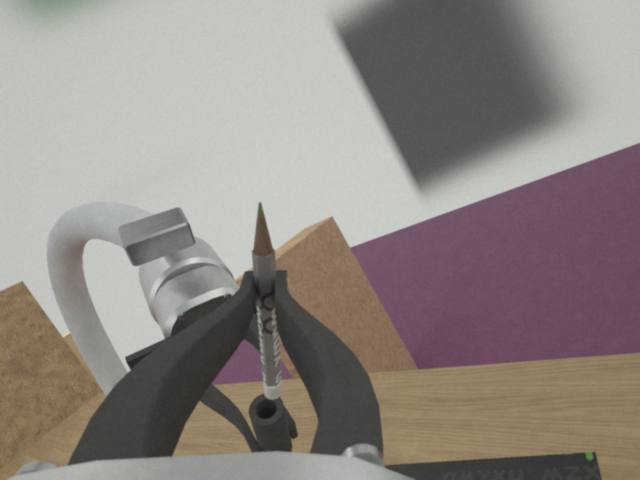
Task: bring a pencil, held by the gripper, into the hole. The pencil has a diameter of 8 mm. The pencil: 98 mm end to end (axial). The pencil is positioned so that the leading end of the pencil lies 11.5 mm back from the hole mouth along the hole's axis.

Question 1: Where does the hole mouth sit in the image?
(266, 408)

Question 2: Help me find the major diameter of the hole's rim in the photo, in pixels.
22

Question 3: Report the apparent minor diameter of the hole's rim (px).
18

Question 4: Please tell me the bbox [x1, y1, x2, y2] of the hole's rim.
[256, 399, 276, 418]

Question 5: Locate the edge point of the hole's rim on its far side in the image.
(264, 399)

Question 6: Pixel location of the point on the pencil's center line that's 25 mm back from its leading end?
(270, 356)

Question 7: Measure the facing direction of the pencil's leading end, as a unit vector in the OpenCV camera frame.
[-0.02, 0.83, 0.56]

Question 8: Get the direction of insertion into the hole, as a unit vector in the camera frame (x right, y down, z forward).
[0.08, 0.81, 0.57]

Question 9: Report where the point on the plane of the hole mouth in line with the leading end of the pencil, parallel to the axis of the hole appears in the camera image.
(276, 407)

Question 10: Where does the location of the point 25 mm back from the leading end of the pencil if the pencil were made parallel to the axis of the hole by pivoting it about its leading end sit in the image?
(264, 357)

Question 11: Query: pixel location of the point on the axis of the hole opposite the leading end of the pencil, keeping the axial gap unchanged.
(262, 394)

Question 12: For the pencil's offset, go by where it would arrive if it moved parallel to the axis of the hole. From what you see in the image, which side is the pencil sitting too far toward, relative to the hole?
The right

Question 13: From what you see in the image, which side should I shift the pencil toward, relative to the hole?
The left

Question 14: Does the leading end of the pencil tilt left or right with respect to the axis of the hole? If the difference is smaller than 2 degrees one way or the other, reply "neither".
left

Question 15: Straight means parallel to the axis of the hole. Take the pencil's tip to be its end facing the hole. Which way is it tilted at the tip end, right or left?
left
